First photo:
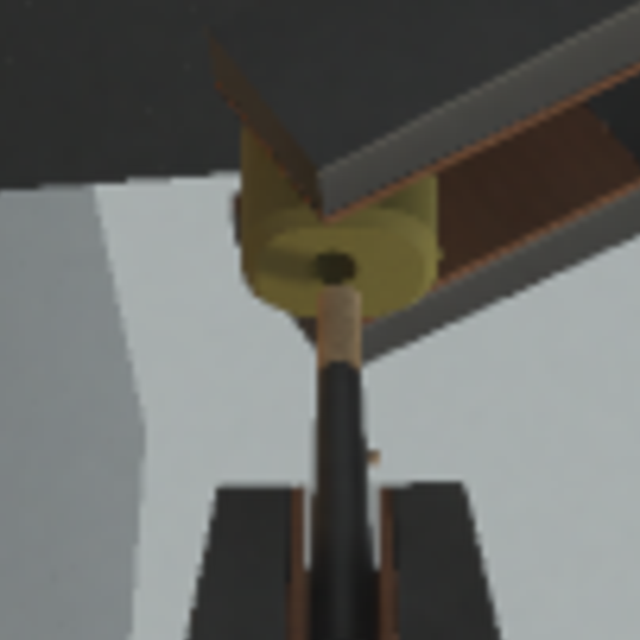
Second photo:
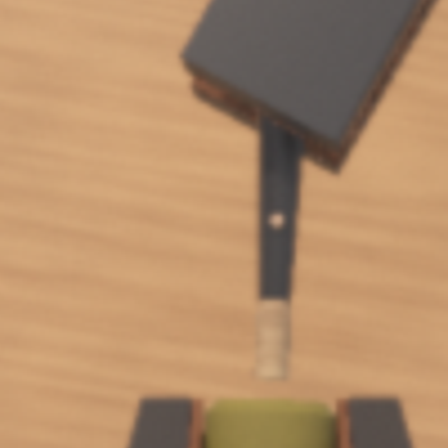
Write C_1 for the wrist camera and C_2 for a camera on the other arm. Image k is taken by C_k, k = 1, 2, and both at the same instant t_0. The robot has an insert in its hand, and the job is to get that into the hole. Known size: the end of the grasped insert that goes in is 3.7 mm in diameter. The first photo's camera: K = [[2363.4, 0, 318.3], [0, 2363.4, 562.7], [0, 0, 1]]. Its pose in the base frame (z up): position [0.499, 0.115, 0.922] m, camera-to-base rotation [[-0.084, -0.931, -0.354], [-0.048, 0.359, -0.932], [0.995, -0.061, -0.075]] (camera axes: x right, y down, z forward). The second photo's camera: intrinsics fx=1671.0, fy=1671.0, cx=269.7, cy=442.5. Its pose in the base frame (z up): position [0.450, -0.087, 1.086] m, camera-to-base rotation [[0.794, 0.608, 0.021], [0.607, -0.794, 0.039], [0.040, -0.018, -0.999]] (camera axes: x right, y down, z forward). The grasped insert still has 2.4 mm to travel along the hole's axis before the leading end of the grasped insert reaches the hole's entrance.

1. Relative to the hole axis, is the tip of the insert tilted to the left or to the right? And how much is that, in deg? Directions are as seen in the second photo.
0.0°
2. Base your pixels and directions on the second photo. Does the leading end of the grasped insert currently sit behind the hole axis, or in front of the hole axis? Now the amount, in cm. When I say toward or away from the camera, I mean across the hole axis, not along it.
In front, 0.04 cm
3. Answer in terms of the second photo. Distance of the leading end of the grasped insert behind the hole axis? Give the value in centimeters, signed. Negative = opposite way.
-0.04
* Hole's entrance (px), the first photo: (332, 268)
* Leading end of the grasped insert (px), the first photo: (338, 298)
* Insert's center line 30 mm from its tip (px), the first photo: (342, 603)
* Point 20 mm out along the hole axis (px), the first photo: (335, 462)
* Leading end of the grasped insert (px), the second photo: (271, 379)
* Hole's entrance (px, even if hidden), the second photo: (280, 402)
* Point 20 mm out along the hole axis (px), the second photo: (288, 214)
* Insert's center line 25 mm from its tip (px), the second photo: (281, 143)
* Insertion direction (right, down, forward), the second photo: [-0.04, 1.00, -0.02]
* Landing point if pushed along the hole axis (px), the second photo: (270, 402)
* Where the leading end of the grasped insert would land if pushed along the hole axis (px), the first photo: (338, 276)
